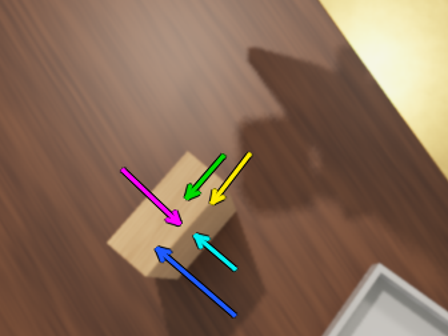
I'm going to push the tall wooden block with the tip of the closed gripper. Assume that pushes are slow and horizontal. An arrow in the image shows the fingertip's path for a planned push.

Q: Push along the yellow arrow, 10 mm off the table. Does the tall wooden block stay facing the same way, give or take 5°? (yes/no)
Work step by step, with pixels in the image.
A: The push goes from (249, 154) to (212, 202).
In the image, it goes mostly down.
The center of mass is at (181, 224). Projected to the push's height, it's at (190, 230).
The push's line passes through the center of mass.
Pushing down, through the center of mass, slides it with almost no turn.
Answer: yes
